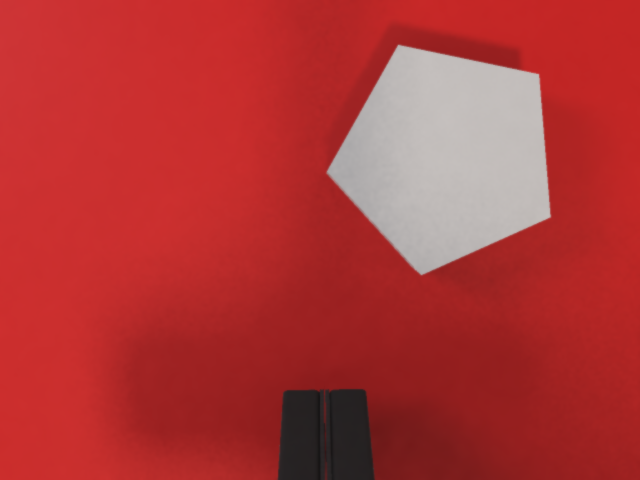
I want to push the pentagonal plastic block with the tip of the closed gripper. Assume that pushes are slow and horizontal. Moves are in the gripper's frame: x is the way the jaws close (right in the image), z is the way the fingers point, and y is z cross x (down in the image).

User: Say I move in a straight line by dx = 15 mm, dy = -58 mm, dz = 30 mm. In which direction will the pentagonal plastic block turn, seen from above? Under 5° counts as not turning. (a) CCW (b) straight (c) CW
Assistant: c
